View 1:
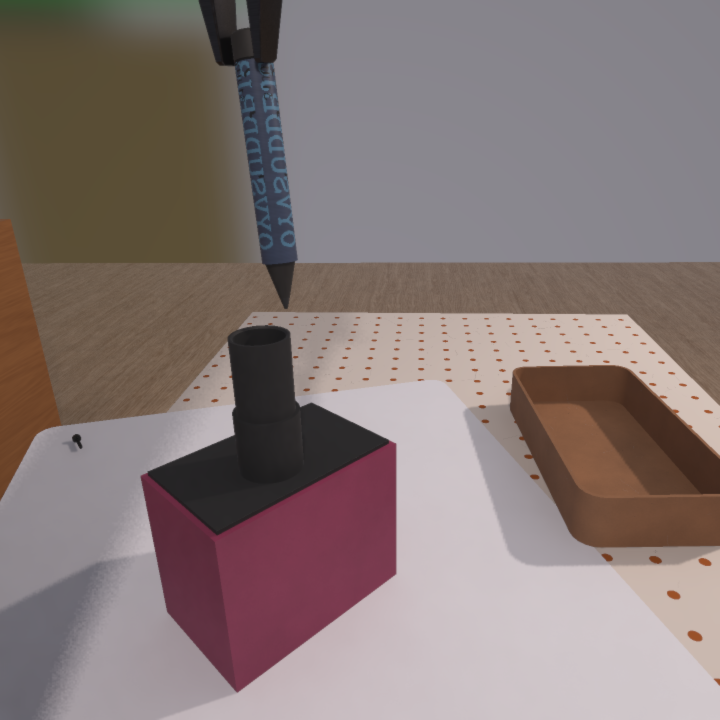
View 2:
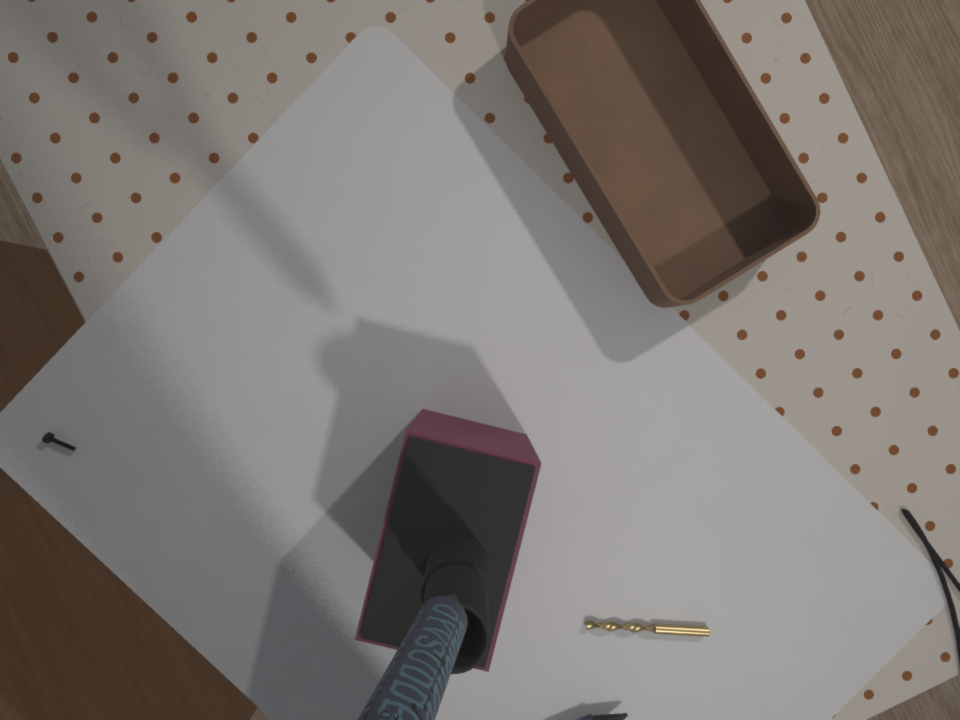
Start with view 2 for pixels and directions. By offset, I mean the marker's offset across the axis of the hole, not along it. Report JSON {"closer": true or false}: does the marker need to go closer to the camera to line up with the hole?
{"closer": false}
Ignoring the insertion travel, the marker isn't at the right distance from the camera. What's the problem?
It's too close to the camera.
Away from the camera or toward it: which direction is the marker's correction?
Away from the camera.
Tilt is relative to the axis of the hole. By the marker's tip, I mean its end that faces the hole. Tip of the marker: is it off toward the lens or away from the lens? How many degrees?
Away from the lens, 3°
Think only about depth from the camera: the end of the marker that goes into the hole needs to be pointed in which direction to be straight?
Toward the camera
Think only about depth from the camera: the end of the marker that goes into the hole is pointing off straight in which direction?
Away from the camera
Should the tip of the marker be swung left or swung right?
It should be swung left.
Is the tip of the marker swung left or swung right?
It's swung right.
